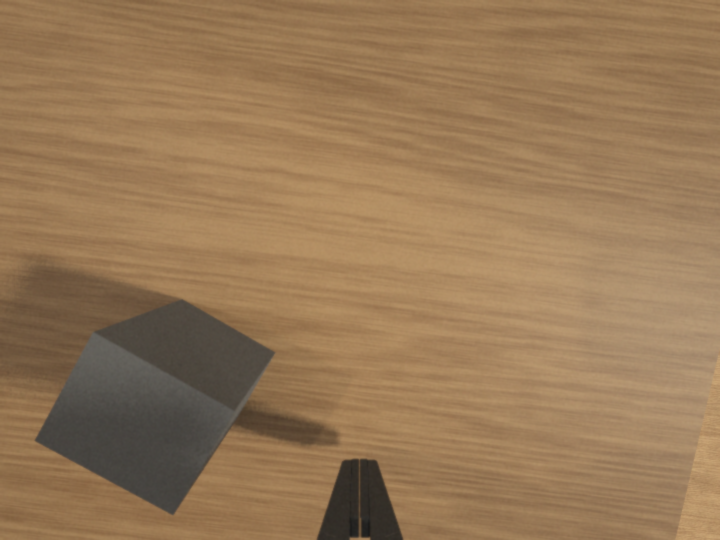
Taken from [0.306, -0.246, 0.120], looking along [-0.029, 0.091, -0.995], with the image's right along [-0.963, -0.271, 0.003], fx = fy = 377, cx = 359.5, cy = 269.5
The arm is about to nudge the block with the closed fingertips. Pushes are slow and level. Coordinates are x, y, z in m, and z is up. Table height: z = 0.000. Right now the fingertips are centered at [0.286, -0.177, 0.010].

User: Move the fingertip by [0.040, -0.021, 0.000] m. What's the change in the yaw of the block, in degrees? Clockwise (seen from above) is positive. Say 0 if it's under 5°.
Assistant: -20
